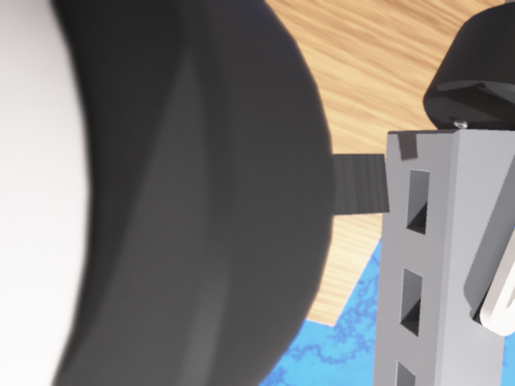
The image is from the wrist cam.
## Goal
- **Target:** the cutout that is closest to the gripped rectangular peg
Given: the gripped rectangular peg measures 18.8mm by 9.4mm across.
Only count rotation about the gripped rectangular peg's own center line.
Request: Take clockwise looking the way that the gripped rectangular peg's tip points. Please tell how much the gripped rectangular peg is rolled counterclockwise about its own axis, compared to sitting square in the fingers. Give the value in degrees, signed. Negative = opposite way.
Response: +6.4

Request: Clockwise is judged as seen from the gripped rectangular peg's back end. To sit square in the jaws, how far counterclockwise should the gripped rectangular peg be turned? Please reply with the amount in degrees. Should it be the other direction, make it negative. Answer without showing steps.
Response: -6.4

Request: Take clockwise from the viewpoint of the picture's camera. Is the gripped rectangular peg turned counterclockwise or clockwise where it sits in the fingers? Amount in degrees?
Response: Counterclockwise, 6.4°

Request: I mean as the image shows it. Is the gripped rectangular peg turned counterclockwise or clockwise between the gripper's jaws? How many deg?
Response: Counterclockwise, 6.4°
